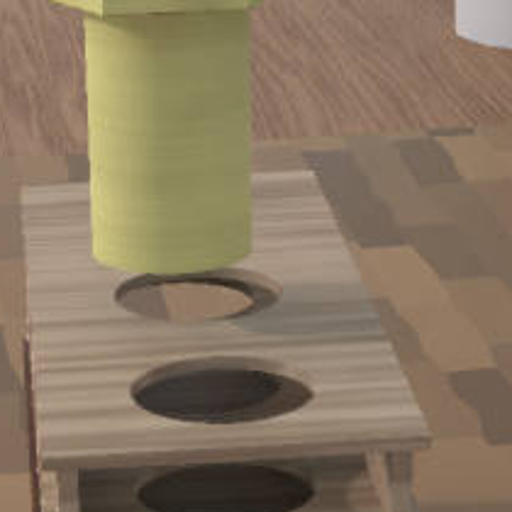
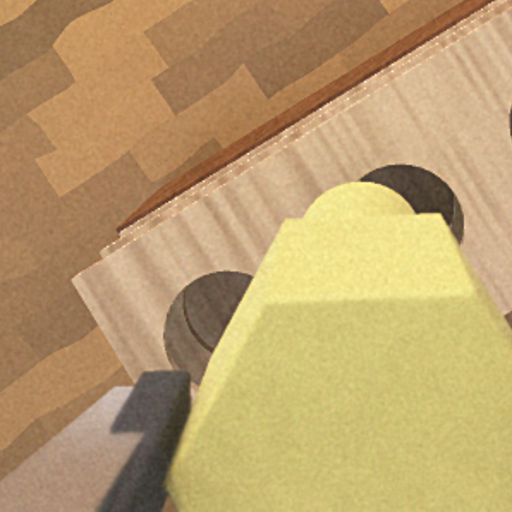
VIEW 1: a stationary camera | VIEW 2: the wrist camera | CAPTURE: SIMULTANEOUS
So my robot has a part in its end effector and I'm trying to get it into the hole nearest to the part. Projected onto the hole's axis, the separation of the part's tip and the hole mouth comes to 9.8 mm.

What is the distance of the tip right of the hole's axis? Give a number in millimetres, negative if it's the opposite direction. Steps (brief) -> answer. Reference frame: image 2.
Tip at [360, 245], hole at [400, 228]
Gap along the axis ≈ 9.8 mm
Pushed straight in, it lands at [360, 228]
Its miss has a component of 40.1 px left
Scale that way ≈ 4.71 px/mm
Offset = 40.1 / 4.71 = 8.5 mm
Answer: -8.5
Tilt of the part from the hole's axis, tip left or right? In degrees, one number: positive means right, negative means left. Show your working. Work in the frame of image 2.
Tip at [360, 245]
50 mm back along its center line: [369, 387]
If it were straight, that would be at [358, 390]
The difference has a component of 10.9 px right
At about 8.02 px/mm, that's 10.9 / 8.02 = 1.4 mm
Its rear end leans asin(1.4 / 50) = 2° that way, so its tip points left
Answer: -2
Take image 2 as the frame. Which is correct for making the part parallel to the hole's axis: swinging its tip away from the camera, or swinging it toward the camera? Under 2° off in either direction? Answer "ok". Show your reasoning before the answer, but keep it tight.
Tip at [360, 245]
50 mm back along its center line: [369, 387]
If it were straight, that would be at [358, 390]
The difference has a component of 2.7 px toward the camera
At about 8.06 px/mm, that's 2.7 / 8.06 = 0.3 mm
Its rear end leans asin(0.3 / 50) = 0° that way
Answer: ok
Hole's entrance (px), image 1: [198, 292]
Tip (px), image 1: [172, 250]
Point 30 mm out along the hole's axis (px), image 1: [193, 111]
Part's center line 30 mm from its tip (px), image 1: [168, 61]
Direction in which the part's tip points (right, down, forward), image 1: [0.03, 0.91, 0.41]
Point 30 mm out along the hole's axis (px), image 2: [410, 288]
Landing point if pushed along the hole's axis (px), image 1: [174, 309]
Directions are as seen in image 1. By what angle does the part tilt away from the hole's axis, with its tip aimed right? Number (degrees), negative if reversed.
0
